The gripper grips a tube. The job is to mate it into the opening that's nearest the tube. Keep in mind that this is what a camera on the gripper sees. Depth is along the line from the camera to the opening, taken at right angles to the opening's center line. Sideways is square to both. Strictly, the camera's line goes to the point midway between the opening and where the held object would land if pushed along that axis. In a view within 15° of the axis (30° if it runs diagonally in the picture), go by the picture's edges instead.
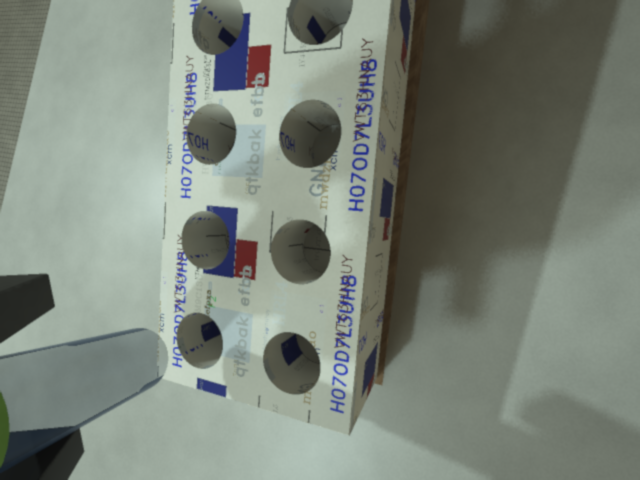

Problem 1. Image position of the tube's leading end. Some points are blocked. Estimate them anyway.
[139, 358]
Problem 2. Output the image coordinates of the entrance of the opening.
[199, 340]
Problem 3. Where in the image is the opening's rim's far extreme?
[178, 349]
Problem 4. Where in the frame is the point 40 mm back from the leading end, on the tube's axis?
[36, 397]
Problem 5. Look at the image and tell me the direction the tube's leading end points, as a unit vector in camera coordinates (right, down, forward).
[0.03, 0.12, 0.99]
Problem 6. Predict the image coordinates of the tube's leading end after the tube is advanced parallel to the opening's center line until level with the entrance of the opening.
[187, 338]
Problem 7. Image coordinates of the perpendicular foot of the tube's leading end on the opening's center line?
[152, 362]
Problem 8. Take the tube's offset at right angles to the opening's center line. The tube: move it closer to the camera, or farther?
Closer
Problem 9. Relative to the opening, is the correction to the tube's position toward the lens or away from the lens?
Toward the lens
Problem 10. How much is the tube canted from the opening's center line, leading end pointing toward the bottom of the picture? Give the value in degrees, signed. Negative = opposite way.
+1
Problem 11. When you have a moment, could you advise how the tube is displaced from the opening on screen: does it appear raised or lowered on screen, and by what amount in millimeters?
Raised, 2.6 mm
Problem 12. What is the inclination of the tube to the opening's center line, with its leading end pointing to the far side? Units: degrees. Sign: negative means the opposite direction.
+21
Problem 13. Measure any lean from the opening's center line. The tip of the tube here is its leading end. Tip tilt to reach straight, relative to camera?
21° toward the camera.
